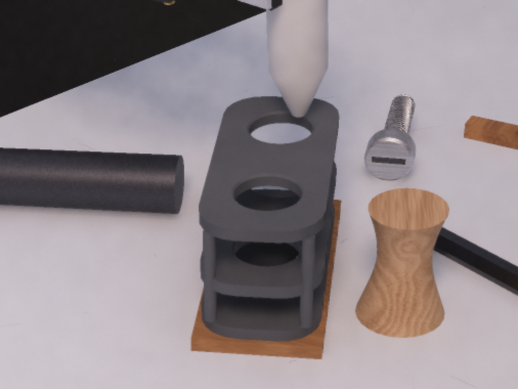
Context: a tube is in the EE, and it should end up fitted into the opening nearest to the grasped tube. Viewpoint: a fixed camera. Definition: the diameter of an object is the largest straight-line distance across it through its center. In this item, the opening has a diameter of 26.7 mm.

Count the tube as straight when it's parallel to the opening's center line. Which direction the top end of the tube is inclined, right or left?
It is inclined to the left.
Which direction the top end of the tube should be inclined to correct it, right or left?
It should be inclined to the right.
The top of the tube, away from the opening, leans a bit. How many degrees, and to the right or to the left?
2° to the left
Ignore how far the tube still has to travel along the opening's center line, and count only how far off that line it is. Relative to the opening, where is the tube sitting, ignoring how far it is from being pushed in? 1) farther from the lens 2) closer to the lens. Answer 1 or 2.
1
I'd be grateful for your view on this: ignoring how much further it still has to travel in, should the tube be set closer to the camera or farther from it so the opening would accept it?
closer
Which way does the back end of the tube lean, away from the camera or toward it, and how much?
Toward the camera, 3 degrees.
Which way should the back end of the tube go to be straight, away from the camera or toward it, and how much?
Away from the camera, 3 degrees.
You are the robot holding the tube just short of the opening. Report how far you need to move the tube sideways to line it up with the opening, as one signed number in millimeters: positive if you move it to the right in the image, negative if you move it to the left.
-7.4 mm
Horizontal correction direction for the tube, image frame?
left
